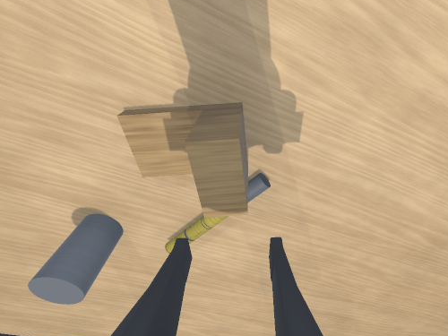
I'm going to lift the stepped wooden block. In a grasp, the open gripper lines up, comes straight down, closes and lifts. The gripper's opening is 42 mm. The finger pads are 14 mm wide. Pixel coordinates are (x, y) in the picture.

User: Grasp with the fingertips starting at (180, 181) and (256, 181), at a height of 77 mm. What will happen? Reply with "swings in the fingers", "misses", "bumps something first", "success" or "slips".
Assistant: misses
